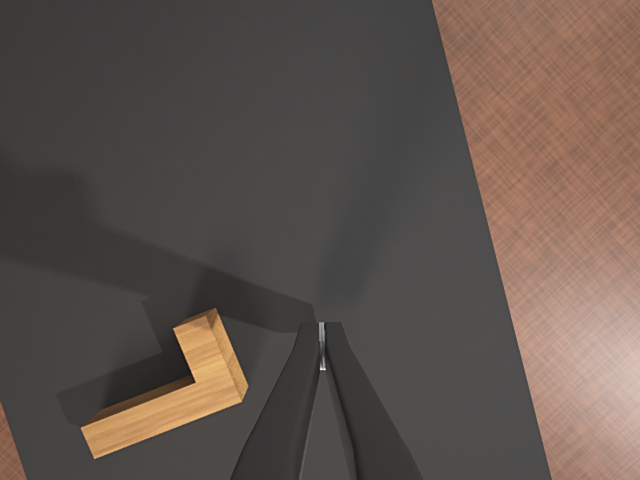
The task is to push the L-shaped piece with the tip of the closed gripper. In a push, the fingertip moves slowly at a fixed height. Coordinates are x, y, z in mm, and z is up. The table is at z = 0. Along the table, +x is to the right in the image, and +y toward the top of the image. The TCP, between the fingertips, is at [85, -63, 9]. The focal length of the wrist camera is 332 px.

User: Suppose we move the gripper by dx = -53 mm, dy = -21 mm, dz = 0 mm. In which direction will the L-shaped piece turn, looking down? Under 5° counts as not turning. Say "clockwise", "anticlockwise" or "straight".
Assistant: straight

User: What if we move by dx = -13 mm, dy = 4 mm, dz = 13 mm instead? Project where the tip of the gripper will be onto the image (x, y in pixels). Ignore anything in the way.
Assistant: [292, 336]

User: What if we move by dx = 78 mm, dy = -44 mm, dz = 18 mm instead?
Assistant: [509, 453]
